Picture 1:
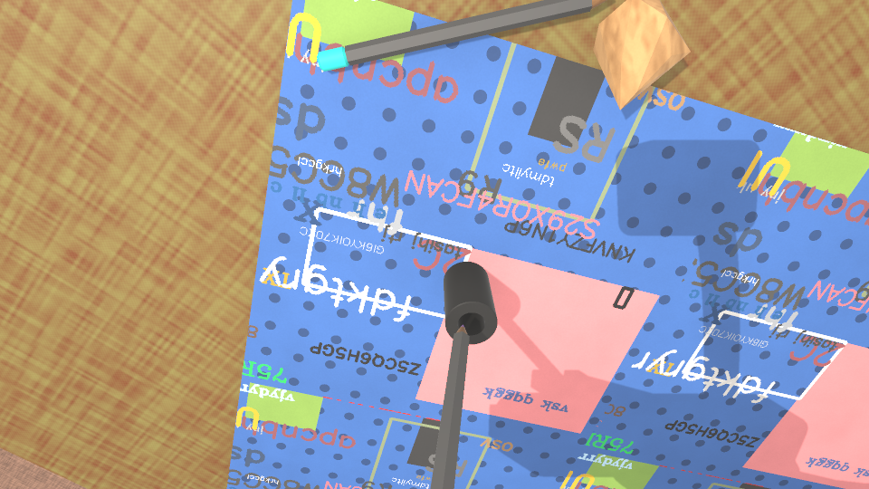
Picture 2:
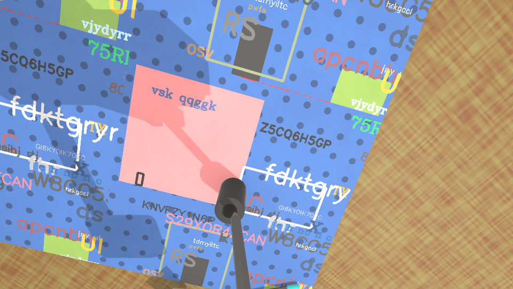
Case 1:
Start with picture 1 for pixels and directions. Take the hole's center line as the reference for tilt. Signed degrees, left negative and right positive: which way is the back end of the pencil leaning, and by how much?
-7.6°
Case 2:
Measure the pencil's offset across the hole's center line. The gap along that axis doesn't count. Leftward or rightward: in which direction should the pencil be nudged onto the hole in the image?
Rightward
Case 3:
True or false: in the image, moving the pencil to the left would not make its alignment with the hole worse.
False
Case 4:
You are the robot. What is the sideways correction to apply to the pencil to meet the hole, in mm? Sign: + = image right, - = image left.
+3.8 mm
